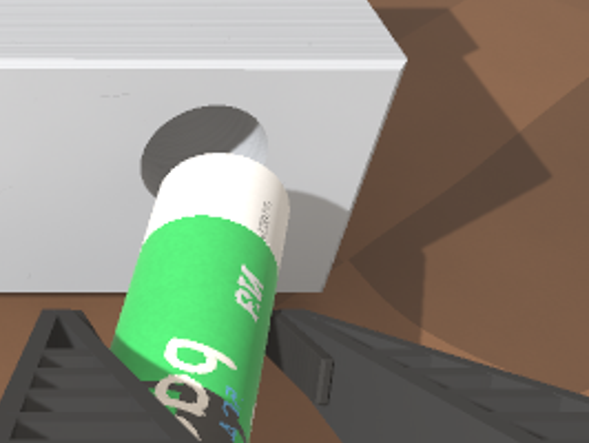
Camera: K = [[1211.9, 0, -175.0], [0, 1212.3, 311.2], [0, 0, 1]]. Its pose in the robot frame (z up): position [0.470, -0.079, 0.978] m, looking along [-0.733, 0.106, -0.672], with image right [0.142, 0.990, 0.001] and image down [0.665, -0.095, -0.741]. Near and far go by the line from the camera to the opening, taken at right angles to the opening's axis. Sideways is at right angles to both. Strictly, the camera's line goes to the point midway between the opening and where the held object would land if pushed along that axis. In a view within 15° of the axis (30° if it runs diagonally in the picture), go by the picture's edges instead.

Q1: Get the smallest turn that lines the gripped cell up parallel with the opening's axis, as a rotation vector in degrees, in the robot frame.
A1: [0, -1, 21]

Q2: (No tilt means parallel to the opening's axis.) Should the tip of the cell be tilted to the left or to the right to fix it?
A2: The tip should be tilted to the left.

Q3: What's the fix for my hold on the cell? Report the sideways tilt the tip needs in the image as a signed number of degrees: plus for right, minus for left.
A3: -19°

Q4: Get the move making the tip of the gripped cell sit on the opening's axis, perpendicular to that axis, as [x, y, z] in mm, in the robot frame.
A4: [0.0, -0.1, 0.1]

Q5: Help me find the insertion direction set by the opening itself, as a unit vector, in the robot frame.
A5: [-0.99, 0.14, 0.00]
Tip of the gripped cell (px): (222, 205)
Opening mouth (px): (203, 158)
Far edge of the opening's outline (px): (221, 202)
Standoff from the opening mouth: 13 mm
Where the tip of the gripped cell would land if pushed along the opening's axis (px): (204, 159)
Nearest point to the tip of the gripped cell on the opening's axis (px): (222, 204)
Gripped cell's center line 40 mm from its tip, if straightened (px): (291, 377)
